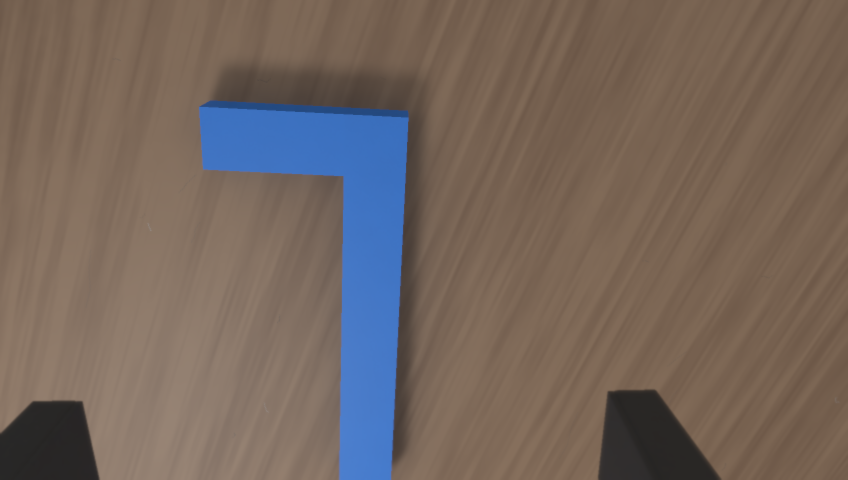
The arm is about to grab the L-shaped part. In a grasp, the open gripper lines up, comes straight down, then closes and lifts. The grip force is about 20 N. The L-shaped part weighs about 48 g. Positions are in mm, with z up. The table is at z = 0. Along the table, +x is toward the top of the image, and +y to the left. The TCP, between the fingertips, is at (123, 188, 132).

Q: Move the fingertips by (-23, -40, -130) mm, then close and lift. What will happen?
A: A finger hits the L-shaped part on the way in.
